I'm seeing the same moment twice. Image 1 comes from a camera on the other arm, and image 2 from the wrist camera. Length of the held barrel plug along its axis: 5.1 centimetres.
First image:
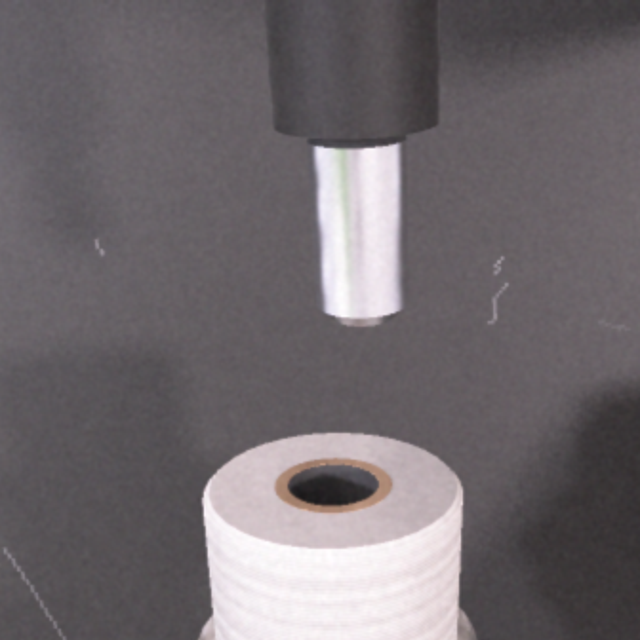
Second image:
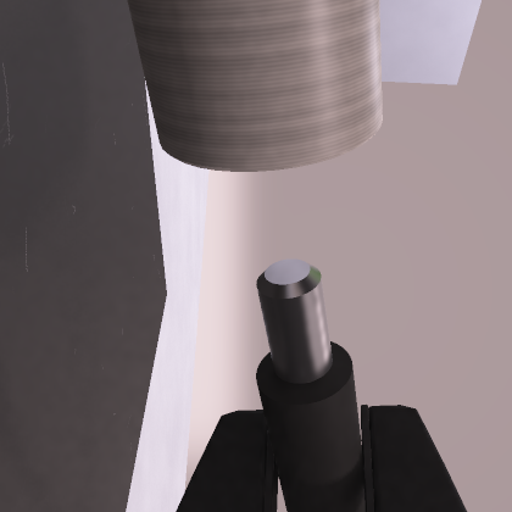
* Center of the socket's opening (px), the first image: (333, 484)
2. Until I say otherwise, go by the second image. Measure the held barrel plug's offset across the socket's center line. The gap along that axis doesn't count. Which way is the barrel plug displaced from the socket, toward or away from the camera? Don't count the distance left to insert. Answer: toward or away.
toward
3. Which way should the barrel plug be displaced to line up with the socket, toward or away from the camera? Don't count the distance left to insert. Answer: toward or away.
away
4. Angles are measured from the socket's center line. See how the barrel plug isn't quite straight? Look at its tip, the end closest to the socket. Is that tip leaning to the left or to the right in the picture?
Left
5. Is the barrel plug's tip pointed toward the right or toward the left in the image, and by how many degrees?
Toward the left, 2°
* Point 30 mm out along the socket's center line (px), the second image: (307, 415)
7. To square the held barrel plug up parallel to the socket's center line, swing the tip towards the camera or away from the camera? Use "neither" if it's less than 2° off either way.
neither
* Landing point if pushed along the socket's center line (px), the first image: (364, 483)
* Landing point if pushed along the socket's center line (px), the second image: (270, 139)
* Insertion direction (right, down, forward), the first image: [0.00, 0.89, 0.45]
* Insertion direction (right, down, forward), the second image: [-0.07, -0.83, -0.55]
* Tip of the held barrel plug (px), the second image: (287, 271)
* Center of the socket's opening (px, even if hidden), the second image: (272, 130)
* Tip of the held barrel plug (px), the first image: (363, 314)
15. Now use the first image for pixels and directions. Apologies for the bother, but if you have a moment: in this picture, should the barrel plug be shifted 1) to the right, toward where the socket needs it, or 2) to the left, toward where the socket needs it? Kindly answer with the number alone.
2
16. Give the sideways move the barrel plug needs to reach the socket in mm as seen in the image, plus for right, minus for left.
-2.0 mm
